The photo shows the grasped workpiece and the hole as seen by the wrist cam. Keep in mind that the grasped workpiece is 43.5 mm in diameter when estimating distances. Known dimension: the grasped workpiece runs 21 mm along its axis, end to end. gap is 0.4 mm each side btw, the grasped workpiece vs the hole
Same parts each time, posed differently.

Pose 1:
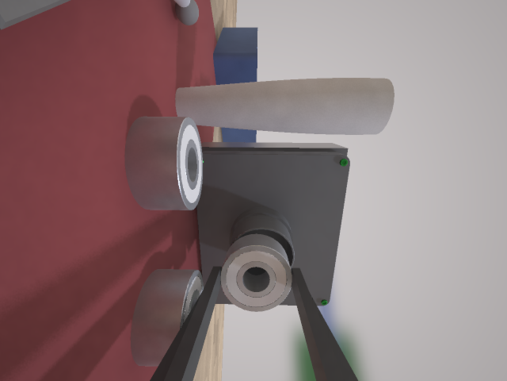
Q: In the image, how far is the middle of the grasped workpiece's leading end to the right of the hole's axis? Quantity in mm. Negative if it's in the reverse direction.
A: -4

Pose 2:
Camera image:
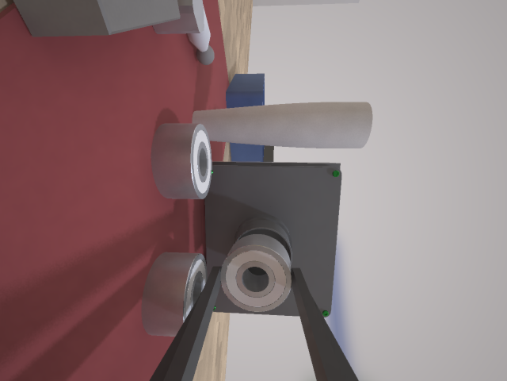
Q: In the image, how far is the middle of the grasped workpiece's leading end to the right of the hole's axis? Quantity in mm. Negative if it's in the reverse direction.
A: -2
